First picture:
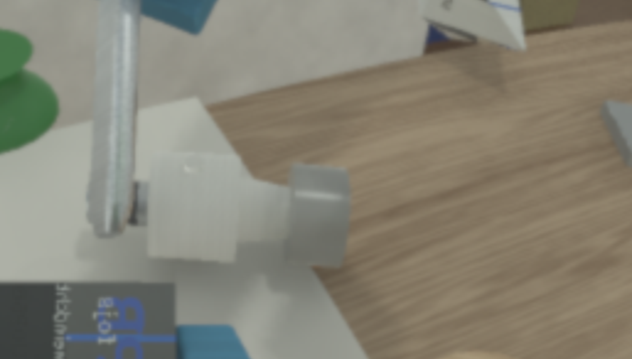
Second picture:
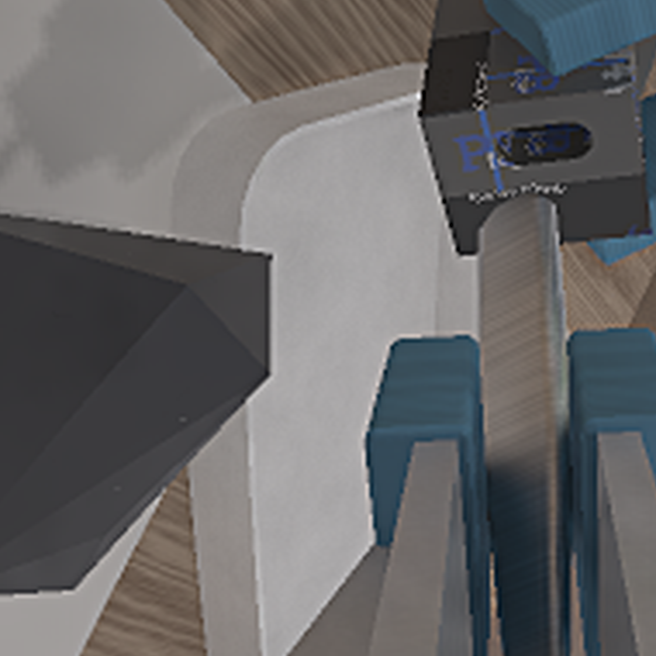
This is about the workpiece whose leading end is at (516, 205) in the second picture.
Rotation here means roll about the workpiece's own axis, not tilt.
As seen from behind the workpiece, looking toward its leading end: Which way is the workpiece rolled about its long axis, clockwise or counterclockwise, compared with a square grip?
Counterclockwise

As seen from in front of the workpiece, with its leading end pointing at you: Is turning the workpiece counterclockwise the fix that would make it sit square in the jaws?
Yes

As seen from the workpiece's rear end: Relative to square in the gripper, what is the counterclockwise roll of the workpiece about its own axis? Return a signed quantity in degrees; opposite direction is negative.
31
